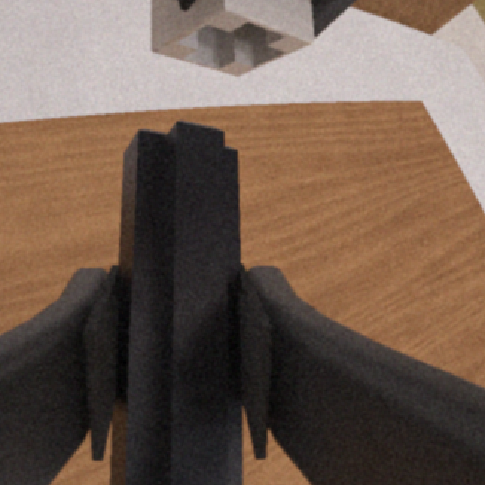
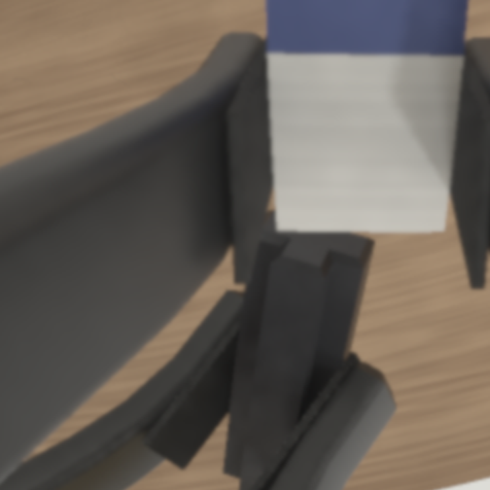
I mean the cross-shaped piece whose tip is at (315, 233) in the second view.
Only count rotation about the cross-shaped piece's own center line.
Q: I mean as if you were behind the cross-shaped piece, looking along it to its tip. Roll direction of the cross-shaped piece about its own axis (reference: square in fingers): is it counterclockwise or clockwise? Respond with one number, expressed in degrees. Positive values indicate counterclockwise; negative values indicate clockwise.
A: -21.2
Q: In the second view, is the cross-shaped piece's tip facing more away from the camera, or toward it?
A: Toward
